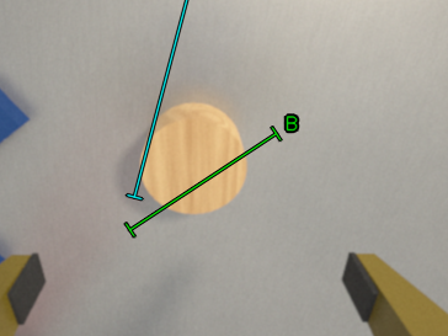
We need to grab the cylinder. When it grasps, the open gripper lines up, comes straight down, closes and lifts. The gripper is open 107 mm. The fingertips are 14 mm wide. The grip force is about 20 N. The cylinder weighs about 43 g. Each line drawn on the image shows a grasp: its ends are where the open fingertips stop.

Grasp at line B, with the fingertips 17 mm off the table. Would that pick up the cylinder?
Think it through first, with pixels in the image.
Open fingertips: [130, 229] and [276, 133]
Way in: clear.
The fingers overlap it by 11 mm from their tips.
Width at the pads: 53 mm
Once gripped, the pads press on it about 15° from head-on.
Weight: about 43 g
Center of mass: [193, 158], 14 mm horizontally from the middle of where it's gripped
The pads can hold that.
Answer: Yes.
